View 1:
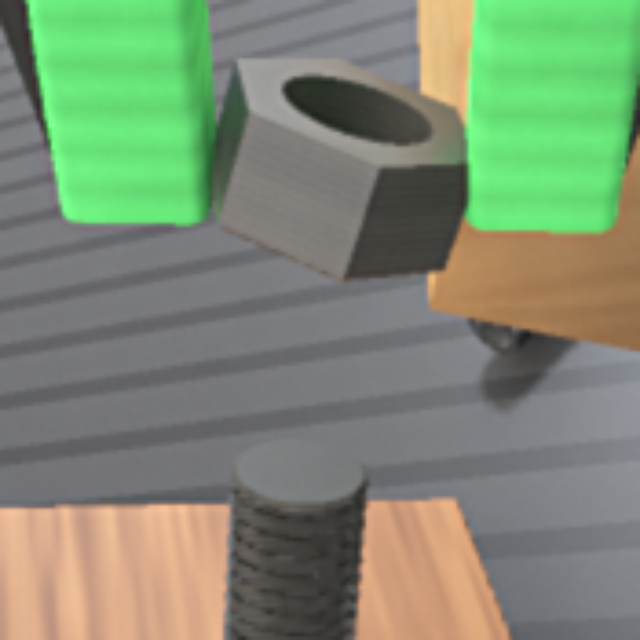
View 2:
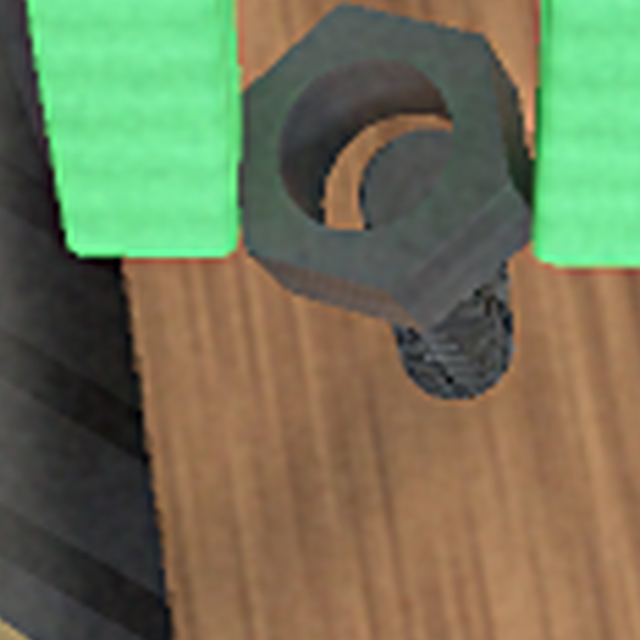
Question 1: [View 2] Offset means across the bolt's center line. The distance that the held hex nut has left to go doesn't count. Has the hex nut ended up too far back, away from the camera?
No
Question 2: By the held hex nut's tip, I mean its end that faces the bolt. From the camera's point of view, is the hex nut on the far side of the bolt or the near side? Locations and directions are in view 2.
The near side
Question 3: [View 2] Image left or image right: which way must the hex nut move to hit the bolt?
Image right
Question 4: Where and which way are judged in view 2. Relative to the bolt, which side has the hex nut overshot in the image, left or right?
Left
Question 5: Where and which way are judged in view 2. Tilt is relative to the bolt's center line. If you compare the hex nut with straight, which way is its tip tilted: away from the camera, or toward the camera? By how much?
Toward the camera, 3.2 degrees
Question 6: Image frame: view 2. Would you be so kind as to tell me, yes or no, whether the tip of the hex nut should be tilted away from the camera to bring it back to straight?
Yes
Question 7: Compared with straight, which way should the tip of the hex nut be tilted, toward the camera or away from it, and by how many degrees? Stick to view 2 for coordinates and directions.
Away from the camera, 3.2°
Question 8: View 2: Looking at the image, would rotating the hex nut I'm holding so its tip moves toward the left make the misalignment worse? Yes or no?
No
